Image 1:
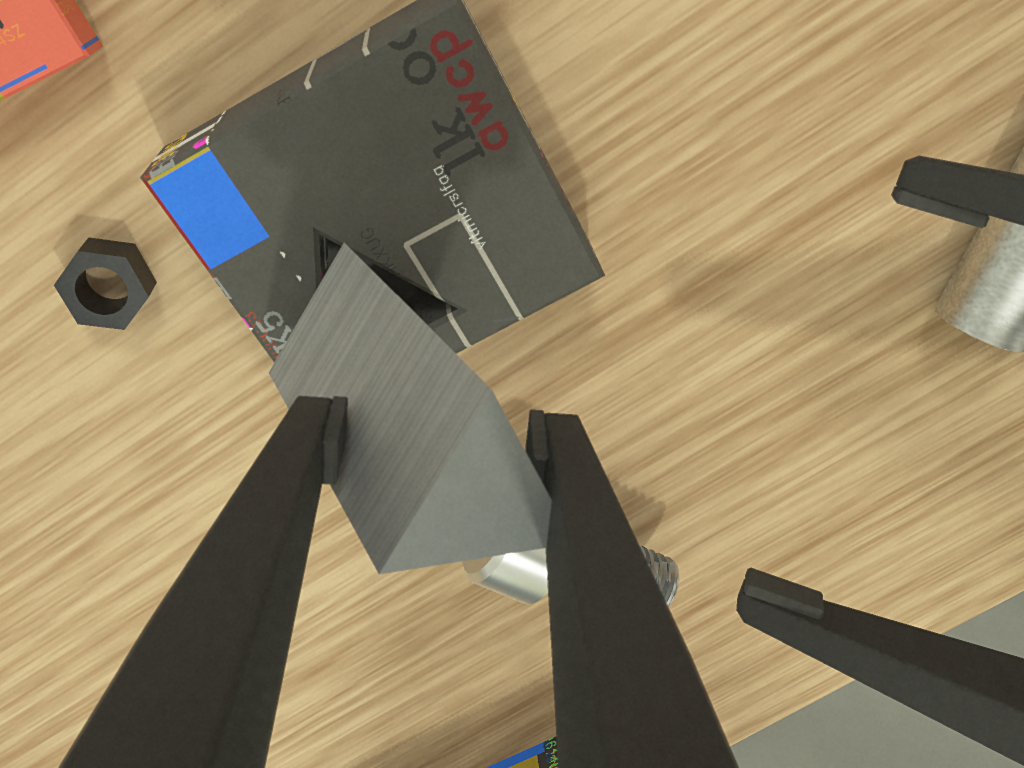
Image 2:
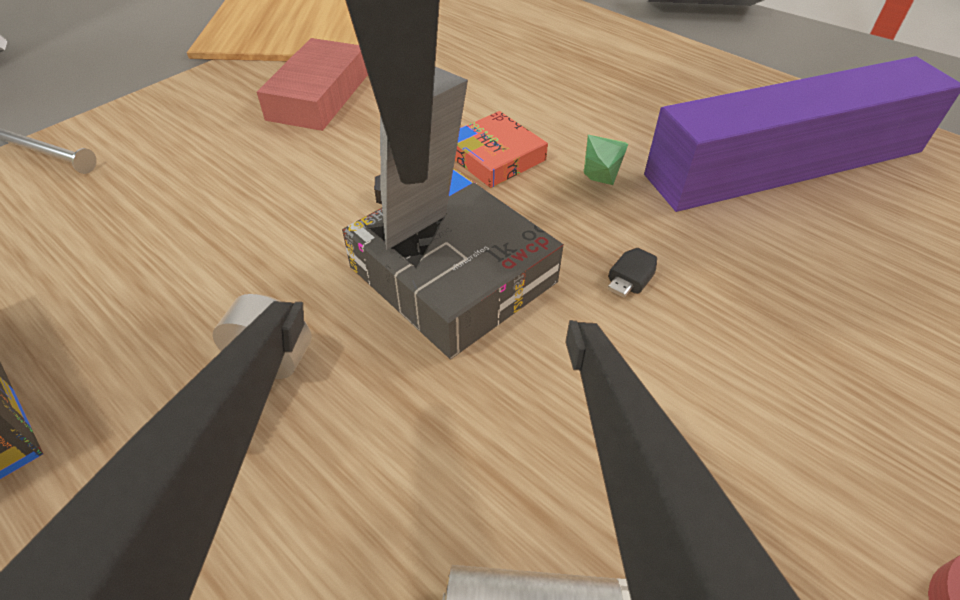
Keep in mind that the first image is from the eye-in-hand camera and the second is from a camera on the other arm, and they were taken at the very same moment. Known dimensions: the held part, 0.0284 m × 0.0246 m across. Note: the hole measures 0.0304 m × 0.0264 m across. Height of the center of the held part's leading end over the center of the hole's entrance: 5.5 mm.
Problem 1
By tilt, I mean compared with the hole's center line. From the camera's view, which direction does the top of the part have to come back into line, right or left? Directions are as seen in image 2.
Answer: Left
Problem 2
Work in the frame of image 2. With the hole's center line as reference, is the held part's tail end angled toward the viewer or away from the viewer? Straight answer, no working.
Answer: Toward
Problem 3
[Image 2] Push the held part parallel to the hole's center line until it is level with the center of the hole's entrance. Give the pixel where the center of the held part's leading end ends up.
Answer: (405, 228)
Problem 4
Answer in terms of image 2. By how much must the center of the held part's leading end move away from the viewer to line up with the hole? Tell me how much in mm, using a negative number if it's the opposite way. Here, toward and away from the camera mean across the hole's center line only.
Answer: -4
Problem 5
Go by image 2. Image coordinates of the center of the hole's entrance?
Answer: (409, 235)
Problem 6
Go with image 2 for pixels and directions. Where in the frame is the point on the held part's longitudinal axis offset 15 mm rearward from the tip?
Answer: (405, 195)
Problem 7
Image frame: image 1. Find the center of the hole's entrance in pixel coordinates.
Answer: (368, 310)
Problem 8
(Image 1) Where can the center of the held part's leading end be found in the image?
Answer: (343, 326)
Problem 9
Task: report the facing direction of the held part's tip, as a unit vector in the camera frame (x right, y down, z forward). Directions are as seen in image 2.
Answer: [-0.14, 0.42, 0.90]
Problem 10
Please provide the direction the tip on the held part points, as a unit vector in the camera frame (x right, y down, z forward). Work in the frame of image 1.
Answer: [-0.39, -0.37, 0.84]
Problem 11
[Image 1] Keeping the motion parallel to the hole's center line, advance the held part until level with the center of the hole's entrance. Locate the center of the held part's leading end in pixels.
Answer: (344, 315)
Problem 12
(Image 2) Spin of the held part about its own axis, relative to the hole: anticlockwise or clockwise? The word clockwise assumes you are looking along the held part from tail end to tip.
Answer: Clockwise
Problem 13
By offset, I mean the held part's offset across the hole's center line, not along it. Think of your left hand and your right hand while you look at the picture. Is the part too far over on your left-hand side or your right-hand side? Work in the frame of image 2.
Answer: It's too far over on the left-hand side.
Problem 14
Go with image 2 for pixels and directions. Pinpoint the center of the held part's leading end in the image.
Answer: (404, 217)
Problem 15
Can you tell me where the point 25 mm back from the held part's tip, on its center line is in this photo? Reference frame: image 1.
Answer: (380, 373)
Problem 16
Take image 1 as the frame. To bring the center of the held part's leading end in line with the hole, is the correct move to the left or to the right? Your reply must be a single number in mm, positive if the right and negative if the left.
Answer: 4
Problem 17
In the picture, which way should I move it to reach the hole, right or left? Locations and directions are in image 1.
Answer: right
